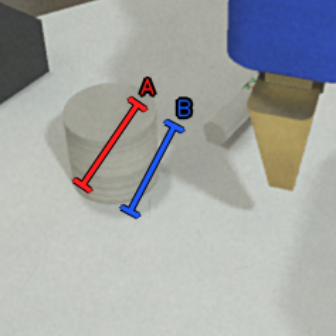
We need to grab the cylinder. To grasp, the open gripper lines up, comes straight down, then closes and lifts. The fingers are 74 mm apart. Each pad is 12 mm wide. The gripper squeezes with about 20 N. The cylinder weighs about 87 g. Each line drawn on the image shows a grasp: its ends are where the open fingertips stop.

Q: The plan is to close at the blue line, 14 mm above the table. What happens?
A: A finger catches its edge, and pushes it aside.
